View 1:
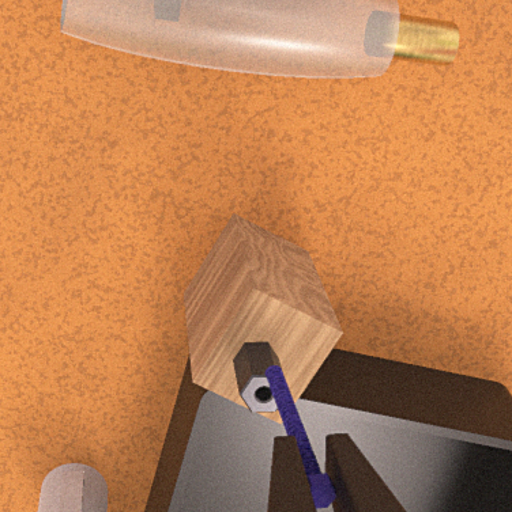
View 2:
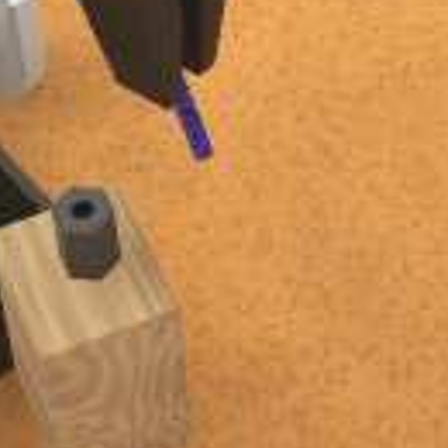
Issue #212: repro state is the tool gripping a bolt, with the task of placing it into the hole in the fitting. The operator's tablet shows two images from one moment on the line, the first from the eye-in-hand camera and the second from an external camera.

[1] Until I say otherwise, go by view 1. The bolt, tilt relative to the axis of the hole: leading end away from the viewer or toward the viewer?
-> Toward
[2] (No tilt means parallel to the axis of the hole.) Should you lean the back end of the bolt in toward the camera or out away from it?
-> toward
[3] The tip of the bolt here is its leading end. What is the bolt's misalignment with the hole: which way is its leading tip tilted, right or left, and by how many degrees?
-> Left, 5 degrees
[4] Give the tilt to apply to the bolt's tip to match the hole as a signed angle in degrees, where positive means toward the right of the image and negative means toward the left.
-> +5°
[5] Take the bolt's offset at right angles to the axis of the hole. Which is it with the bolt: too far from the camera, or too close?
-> Too close to the camera, 23.9 mm.
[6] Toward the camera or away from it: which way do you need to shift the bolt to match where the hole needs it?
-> Away
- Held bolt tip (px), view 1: [273, 371]
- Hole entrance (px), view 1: [264, 394]
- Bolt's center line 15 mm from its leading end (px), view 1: [299, 440]
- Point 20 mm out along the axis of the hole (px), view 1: [279, 460]
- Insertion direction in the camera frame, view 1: [-0.02, -0.26, 0.97]
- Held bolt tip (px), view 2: [203, 153]
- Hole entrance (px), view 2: [82, 208]
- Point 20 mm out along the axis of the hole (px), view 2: [70, 125]
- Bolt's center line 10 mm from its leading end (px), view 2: [186, 109]
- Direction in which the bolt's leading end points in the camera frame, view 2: [0.24, 0.71, 0.66]
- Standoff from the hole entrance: 27.6 mm
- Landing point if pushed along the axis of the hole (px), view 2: [213, 268]
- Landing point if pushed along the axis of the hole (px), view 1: [252, 290]
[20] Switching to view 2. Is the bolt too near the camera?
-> Yes
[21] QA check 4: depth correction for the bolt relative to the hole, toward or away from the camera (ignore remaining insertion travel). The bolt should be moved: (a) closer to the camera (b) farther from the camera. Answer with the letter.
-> b
